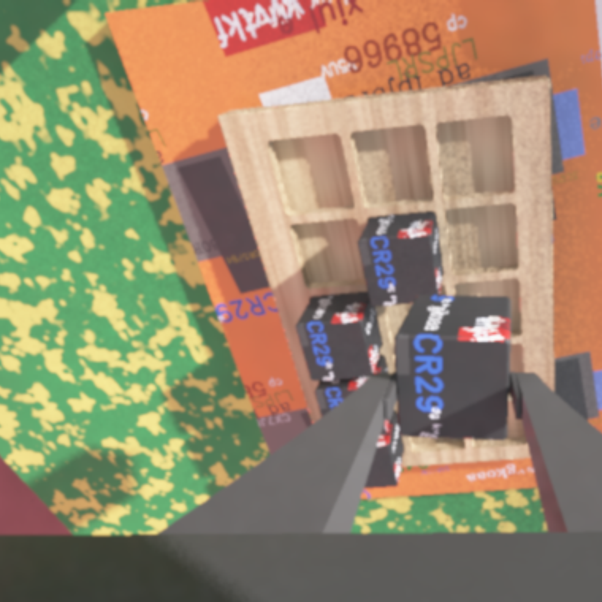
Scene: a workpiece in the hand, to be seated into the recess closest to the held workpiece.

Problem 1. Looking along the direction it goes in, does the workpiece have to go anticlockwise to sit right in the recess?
Yes

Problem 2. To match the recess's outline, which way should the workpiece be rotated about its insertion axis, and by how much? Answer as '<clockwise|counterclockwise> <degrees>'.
counterclockwise 5

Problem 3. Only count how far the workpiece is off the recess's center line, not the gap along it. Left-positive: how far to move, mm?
-7.3 mm

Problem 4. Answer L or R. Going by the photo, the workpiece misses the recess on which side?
L

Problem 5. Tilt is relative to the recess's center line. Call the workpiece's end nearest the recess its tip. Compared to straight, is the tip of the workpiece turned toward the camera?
No

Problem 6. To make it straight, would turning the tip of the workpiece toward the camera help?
Yes

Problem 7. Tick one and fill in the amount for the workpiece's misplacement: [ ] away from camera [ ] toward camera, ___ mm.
Away from camera, 2.4 mm

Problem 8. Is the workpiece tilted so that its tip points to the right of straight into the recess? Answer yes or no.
yes

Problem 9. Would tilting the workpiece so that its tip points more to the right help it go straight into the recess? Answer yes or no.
no

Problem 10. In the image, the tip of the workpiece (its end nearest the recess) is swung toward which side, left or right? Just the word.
right
